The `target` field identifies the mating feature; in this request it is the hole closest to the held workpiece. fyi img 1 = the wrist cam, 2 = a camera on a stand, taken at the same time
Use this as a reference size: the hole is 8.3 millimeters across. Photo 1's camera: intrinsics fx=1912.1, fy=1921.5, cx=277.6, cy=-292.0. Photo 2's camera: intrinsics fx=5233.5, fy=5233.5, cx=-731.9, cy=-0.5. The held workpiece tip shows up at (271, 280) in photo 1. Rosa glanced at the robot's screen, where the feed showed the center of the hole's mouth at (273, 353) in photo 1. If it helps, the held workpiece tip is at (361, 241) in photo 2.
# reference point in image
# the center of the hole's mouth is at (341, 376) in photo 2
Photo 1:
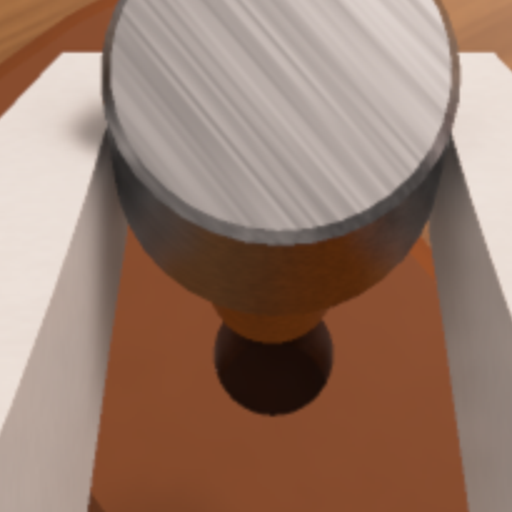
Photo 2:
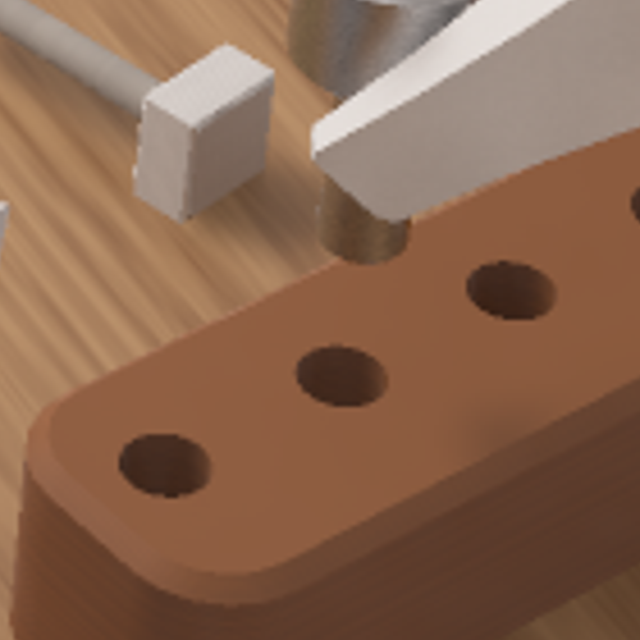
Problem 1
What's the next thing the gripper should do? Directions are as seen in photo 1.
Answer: It's lined up and straight, so slide it straight in.
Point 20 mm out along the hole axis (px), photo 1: (272, 259)
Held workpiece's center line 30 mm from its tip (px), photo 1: (280, 86)
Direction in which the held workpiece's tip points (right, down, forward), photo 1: [-0.02, 0.56, 0.83]
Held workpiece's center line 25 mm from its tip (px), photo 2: (392, 14)
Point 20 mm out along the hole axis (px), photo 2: (365, 206)
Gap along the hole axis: 16.1 mm
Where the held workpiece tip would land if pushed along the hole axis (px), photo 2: (341, 377)
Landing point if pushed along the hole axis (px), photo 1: (272, 353)

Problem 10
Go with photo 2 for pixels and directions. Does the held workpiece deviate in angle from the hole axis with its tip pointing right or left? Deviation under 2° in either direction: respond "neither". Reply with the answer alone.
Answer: neither
